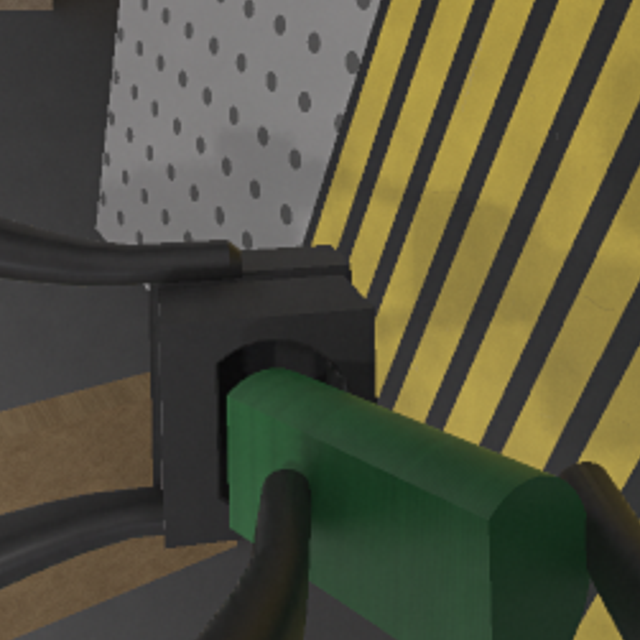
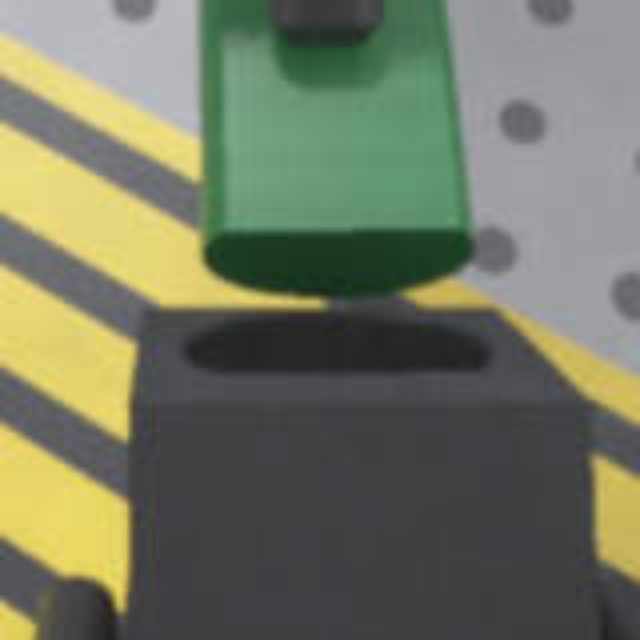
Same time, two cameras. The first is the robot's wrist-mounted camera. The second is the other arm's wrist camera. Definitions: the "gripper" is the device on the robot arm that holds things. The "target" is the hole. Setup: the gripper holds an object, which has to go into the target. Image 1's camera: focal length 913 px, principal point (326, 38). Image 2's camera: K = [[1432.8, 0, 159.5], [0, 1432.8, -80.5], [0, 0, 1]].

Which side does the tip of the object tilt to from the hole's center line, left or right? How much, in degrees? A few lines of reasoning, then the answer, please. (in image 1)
Tip at (265, 448)
30 mm back along its center line: (428, 534)
If it were straight, that would be at (302, 570)
The difference has a component of 134.8 px right
At about 9.63 px/mm, that's 134.8 / 9.63 = 14.0 mm
Its rear end leans asin(14.0 / 30) = 28° that way, so its tip points left
Answer: 28° left

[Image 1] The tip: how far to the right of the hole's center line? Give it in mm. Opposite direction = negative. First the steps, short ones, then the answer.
Tip at (265, 448), hole at (272, 425)
Gap along the axis ≈ 7.2 mm
Pushed straight in, it lands at (258, 427)
Its miss has a component of 13.1 px left
Scale that way ≈ 7.21 px/mm
Offset = 13.1 / 7.21 = 1.8 mm
Answer: -1.8

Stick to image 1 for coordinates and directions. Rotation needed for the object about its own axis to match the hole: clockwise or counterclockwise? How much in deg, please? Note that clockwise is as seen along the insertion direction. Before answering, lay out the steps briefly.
Across its tip, its midline runs from (263, 370) to (266, 526)
Matched to the hole, that would run from (263, 370) to (266, 526)
So it's rolled about 0°
Answer: 0°

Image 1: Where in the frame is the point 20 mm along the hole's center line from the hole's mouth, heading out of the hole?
(294, 490)

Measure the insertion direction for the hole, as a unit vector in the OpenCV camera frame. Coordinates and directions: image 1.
[-0.19, 0.03, 0.98]

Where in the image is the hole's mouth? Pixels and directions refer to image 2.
(335, 347)

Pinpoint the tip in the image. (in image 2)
(337, 256)

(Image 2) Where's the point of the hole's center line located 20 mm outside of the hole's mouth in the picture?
(331, 85)

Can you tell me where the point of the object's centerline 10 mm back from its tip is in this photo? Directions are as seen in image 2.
(329, 135)

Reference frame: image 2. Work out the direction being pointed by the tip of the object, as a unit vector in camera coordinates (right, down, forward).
[0.00, 0.84, -0.54]

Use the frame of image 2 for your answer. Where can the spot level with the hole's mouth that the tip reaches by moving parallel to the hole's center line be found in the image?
(338, 353)

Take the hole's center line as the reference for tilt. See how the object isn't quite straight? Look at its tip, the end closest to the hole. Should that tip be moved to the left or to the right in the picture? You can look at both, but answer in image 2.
Left

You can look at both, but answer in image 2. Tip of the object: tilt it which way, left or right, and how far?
3° to the left
